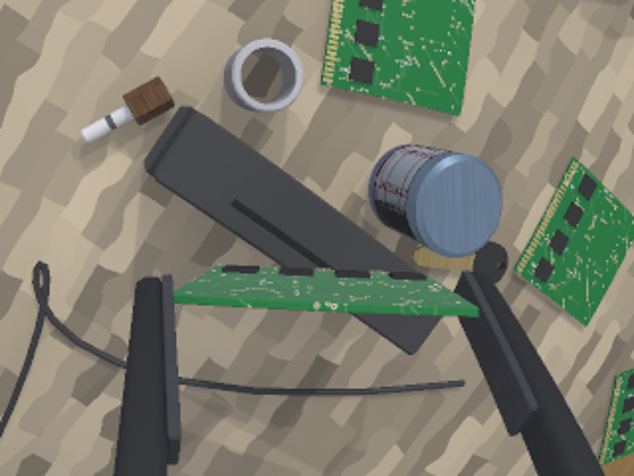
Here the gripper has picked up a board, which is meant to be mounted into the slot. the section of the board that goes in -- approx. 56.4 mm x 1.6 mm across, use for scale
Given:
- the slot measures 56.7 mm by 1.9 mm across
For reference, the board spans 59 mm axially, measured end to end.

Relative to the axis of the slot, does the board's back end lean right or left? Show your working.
Leading end at (320, 271)
50 mm back along its center line: (323, 299)
If it were straight, that would be at (394, 340)
The difference has a component of 69.6 px left
At about 4.74 px/mm, that's 69.6 / 4.74 = 14.7 mm
Its back end leans asin(14.7 / 50) = 17° that way, so its leading end points right
Final answer: left
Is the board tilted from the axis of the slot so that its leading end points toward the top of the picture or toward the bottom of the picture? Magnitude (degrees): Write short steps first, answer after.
Leading end at (320, 271)
50 mm back along its center line: (323, 299)
If it were straight, that would be at (394, 340)
The difference has a component of 39.1 px toward the top of the picture
At about 4.91 px/mm, that's 39.1 / 4.91 = 8.0 mm
Its back end leans asin(8.0 / 50) = 9° that way, so its leading end points toward the bottom of the picture
Final answer: down, 9°
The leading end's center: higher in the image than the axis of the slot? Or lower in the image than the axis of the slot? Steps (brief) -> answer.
Leading end at (320, 271), slot at (312, 258)
Gap along the axis ≈ 10.2 mm
Pushed straight in, it lands at (309, 262)
Its miss has a component of 3.9 px toward the bottom of the picture
Scale that way ≈ 3.4 px/mm
Offset = 3.9 / 3.4 = 1.1 mm
Final answer: lower
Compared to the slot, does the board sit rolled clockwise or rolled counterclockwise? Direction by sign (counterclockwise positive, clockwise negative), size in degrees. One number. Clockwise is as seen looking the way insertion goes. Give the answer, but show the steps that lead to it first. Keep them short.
Across its leading end, its midline runs from (221, 267) to (419, 275)
Matched to the slot, that would run from (239, 212) to (398, 330)
So it's rolled about 34° counterclockwise
Final answer: 34
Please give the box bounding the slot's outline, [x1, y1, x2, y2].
[232, 201, 382, 309]
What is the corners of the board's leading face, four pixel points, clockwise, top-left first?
(221, 264), (419, 272), (418, 278), (221, 270)
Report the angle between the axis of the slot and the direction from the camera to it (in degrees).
22°
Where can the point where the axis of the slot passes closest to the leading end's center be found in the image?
(322, 267)
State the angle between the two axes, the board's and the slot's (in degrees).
20°
